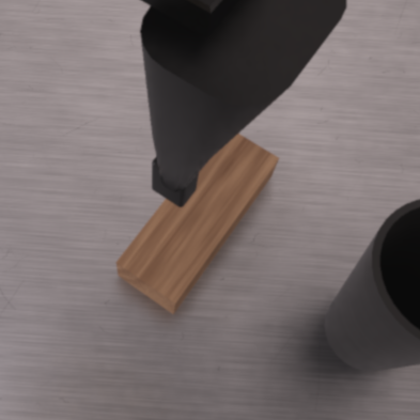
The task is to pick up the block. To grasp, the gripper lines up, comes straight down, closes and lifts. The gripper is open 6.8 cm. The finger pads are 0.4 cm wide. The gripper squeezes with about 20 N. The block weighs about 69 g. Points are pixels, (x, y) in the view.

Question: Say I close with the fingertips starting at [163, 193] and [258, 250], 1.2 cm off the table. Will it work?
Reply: Yes.
